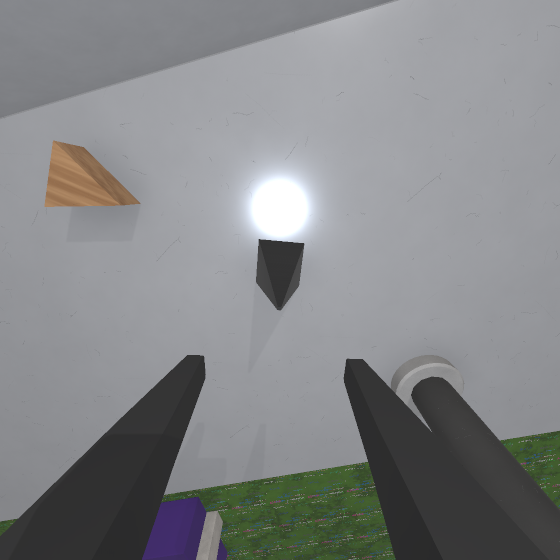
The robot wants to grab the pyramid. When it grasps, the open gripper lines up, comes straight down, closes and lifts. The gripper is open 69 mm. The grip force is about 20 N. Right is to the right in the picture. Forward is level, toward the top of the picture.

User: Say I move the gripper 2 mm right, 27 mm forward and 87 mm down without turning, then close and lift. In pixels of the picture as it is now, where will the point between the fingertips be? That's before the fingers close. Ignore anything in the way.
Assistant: (279, 265)

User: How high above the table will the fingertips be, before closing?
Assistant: 98 mm

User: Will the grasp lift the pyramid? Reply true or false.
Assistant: false

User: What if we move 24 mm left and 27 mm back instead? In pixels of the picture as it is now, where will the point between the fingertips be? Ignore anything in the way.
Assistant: (230, 410)

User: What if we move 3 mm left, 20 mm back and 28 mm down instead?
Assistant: (270, 364)

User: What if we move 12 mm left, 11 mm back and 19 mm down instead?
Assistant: (255, 362)

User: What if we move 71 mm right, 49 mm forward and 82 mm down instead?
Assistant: (373, 237)
